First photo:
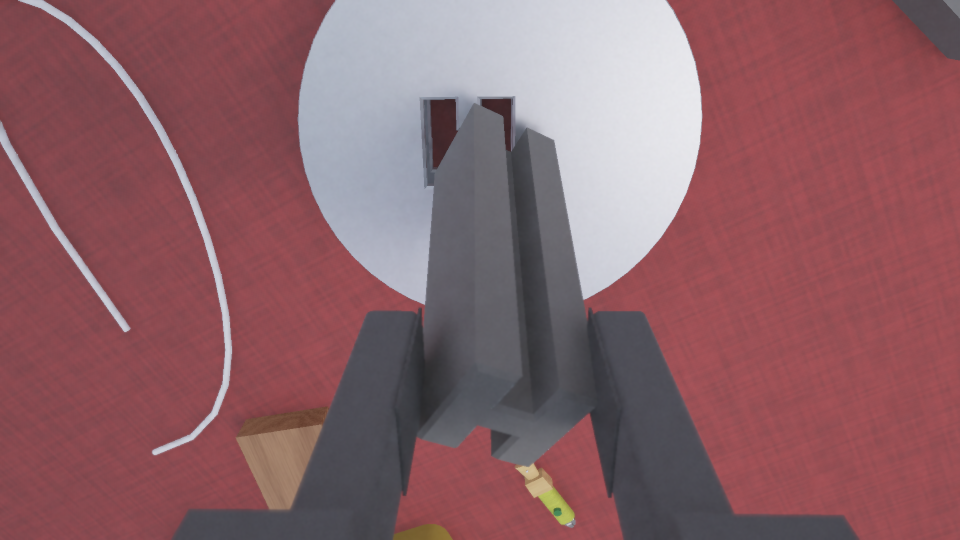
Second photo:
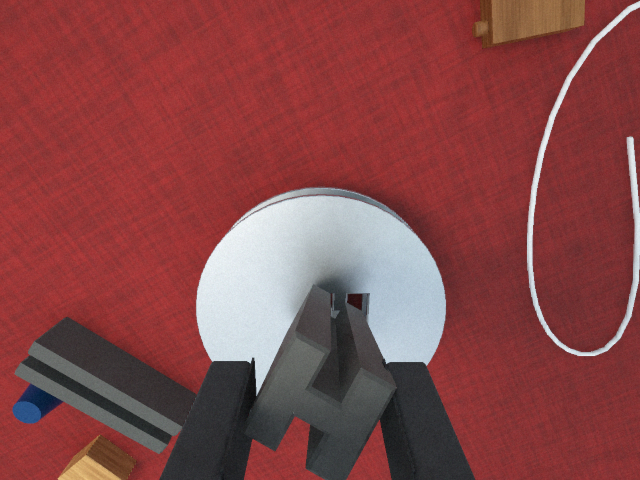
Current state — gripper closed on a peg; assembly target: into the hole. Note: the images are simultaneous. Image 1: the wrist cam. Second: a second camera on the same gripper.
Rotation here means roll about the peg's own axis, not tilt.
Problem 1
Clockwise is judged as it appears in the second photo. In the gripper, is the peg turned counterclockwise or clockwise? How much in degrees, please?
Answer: Clockwise, 28.3°
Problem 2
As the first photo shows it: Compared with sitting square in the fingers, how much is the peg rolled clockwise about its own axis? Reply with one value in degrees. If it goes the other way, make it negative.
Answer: +28.3
